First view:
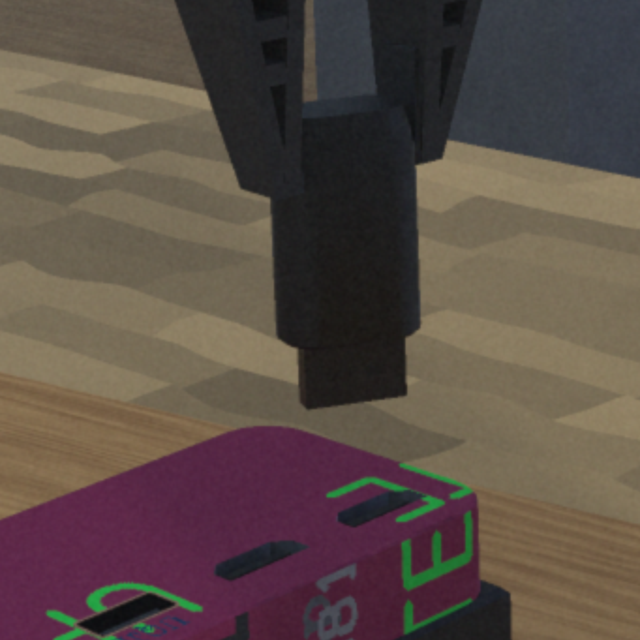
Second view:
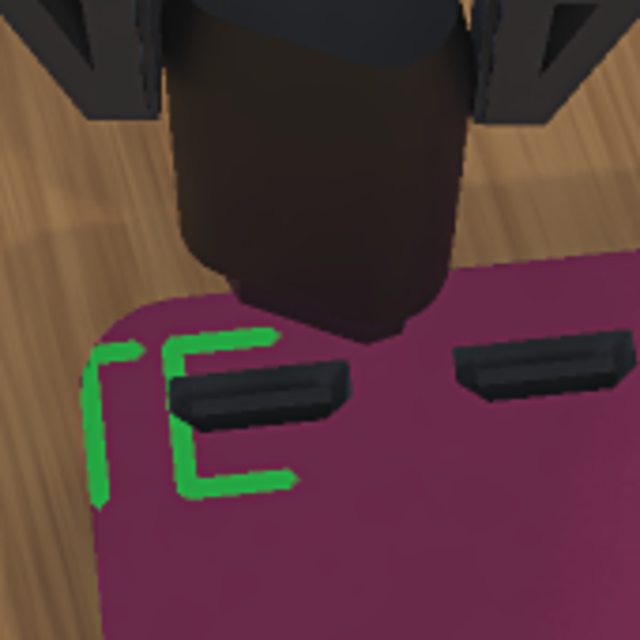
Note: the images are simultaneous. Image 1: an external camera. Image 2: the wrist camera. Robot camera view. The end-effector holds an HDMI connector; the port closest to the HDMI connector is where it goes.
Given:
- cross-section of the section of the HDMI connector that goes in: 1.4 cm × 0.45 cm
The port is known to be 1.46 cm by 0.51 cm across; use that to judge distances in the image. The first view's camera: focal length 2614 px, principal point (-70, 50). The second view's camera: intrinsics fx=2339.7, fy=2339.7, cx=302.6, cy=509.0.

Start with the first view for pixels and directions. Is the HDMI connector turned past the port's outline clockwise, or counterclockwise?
clockwise

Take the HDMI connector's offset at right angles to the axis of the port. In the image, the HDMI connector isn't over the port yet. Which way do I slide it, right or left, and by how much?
Right, 3.0 mm

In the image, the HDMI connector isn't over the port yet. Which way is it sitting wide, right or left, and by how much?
Left, 3.0 mm

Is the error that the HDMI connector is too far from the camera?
No

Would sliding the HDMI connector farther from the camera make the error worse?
No

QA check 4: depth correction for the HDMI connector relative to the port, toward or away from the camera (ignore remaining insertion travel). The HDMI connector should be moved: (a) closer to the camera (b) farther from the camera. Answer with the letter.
b
